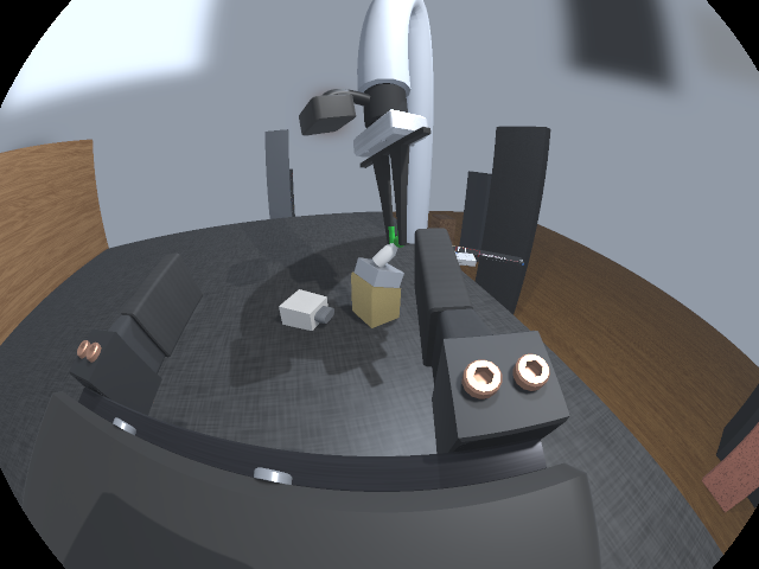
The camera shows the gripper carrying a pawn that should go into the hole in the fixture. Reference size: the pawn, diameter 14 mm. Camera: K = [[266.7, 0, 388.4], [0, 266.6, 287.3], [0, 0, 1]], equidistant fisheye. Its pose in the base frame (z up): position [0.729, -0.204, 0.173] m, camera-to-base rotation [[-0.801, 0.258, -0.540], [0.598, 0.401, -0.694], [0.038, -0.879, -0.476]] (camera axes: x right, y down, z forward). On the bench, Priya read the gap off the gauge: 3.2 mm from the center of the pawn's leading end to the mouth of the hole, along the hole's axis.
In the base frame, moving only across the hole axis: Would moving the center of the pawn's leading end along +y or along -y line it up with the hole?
-y
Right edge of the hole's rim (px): (386, 266)
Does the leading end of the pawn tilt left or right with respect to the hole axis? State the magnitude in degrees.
27.8 deg left
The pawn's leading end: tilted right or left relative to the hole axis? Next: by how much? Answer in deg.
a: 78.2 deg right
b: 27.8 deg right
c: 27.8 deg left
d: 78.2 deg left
c
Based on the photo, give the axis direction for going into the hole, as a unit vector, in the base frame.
[0.33, 0.00, -0.95]
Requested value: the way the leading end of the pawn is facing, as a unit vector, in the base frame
[0.56, -0.38, -0.74]
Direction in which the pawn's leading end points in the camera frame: [-0.70, 0.64, 0.31]
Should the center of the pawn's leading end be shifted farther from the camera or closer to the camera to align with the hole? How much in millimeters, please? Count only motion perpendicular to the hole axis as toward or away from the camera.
Unclear from this view: somewhere between 1.0 mm farther and 27.0 mm farther. I'd look again from closer, or from another side.
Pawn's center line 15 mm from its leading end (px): (387, 253)
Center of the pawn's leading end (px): (377, 263)
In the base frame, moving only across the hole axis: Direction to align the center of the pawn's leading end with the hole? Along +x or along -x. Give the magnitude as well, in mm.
10.0 mm -x
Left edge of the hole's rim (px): (373, 262)
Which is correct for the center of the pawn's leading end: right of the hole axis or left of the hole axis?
Left
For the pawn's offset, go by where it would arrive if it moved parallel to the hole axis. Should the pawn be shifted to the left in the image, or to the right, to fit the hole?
It should be shifted to the right.
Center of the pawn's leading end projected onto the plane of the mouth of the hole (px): (376, 265)
